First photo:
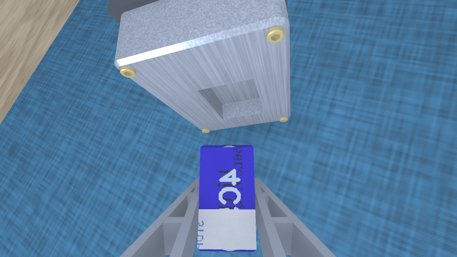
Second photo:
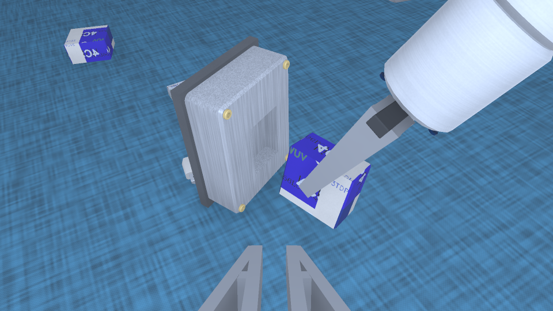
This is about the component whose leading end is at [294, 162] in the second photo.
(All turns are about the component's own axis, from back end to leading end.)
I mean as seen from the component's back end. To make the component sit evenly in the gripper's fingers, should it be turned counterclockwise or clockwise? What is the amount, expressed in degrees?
Clockwise, 2.3°

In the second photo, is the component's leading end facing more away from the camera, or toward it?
Away

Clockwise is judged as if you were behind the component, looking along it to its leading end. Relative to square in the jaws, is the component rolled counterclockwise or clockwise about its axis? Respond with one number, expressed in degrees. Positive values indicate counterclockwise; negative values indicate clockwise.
2.3

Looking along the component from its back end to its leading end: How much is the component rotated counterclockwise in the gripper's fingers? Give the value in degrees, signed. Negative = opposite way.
2.3

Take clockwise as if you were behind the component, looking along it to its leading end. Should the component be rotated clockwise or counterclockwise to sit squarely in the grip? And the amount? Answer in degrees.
Clockwise, 2.3°
